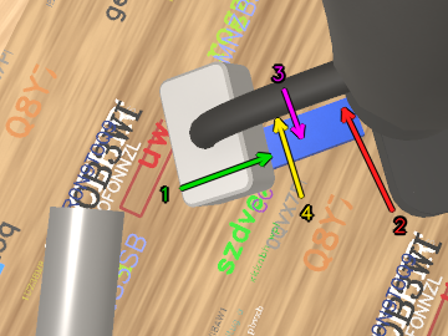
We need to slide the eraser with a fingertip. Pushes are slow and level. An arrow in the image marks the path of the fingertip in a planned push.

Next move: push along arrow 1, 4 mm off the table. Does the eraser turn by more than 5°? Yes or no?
No
